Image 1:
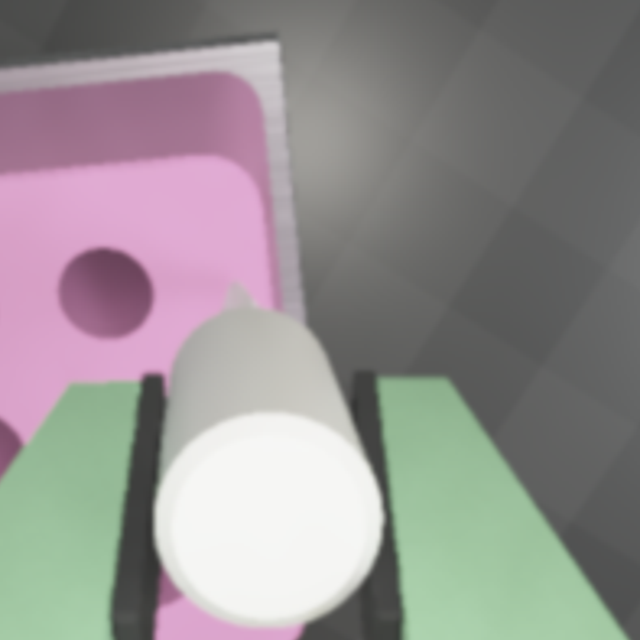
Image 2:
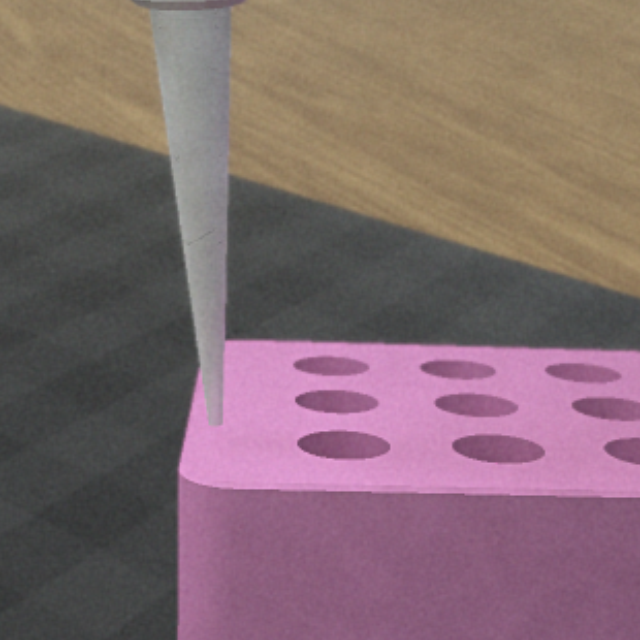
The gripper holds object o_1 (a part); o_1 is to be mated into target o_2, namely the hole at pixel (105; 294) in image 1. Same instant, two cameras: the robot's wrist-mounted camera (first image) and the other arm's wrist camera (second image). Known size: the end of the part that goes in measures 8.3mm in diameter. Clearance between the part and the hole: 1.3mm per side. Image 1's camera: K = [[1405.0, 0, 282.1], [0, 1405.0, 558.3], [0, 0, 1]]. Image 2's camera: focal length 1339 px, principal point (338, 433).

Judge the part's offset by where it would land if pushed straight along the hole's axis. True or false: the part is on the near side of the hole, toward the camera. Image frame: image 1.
True
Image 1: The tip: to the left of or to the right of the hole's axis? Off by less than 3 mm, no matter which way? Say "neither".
Right
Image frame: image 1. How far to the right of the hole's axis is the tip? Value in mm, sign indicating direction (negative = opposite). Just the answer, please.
14.2
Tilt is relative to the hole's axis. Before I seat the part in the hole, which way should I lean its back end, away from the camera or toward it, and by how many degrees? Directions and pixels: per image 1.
Away from the camera, by 10 degrees.
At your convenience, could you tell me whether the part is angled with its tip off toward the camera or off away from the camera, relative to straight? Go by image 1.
Away
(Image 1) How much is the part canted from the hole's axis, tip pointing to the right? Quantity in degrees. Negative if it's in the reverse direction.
-1
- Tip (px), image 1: (236, 287)
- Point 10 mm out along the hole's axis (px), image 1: (96, 325)
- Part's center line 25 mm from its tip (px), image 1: (242, 331)
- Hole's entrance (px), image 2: (343, 444)
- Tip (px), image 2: (215, 423)
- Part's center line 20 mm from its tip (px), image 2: (205, 258)
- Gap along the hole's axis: 2.2 mm
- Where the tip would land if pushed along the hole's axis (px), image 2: (215, 441)
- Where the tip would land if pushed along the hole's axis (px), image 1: (236, 281)
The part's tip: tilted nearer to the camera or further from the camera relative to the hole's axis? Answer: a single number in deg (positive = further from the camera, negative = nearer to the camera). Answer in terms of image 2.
9
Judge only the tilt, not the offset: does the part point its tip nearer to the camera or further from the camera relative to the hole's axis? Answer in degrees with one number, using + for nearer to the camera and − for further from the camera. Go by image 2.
-9
